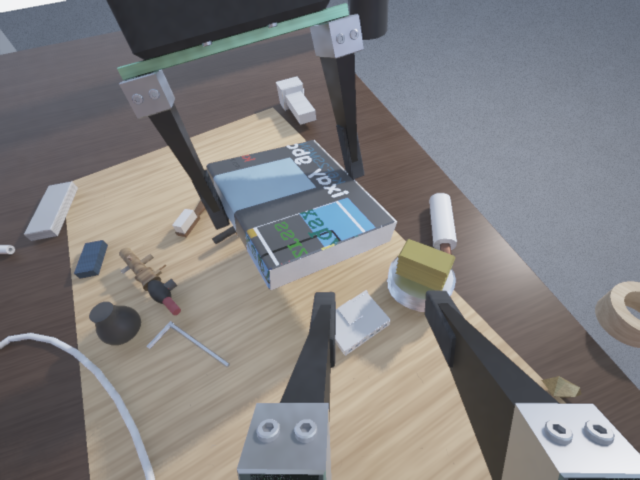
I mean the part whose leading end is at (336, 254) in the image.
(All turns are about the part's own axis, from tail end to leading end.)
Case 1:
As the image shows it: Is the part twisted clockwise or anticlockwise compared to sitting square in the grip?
clockwise
